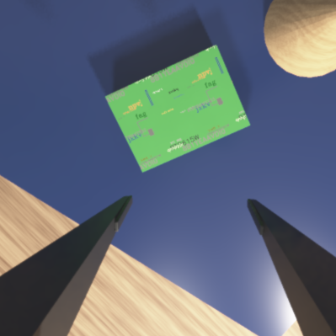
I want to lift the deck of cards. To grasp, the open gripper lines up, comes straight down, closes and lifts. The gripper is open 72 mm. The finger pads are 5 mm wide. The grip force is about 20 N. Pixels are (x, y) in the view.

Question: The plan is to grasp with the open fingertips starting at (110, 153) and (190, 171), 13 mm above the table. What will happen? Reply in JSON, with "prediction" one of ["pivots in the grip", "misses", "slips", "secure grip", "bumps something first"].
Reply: {"prediction": "slips"}
